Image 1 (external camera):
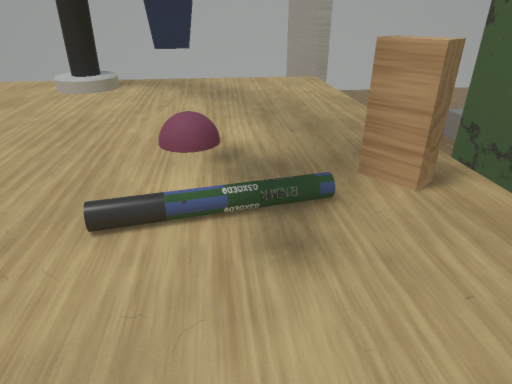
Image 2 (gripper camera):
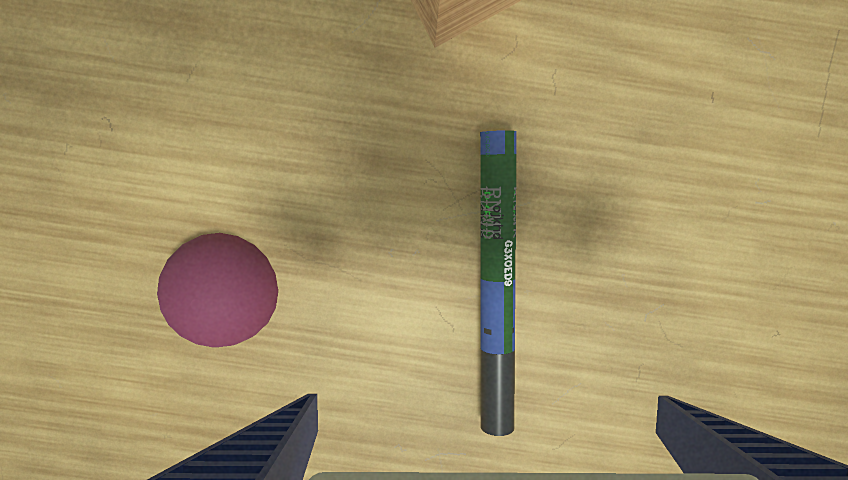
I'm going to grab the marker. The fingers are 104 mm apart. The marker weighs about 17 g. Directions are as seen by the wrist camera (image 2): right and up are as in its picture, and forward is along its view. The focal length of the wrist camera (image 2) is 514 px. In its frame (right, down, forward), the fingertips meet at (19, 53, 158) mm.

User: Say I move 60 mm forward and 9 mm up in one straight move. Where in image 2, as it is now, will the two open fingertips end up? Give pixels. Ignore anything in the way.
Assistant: (346, 343) and (592, 345)

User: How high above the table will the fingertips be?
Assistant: 32 mm

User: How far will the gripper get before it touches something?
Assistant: All the way

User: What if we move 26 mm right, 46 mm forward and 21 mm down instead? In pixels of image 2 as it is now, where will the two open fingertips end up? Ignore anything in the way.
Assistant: (407, 426) and (669, 427)

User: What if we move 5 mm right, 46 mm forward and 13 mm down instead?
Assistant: (353, 406) and (616, 407)

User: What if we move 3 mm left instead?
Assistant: (306, 412) and (645, 414)

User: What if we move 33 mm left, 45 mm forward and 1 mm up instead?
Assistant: (257, 371) and (520, 373)

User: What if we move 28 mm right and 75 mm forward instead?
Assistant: (414, 356) and (644, 358)

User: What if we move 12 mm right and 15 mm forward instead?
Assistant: (362, 397) and (672, 398)

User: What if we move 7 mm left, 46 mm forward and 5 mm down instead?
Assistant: (323, 385) and (585, 386)
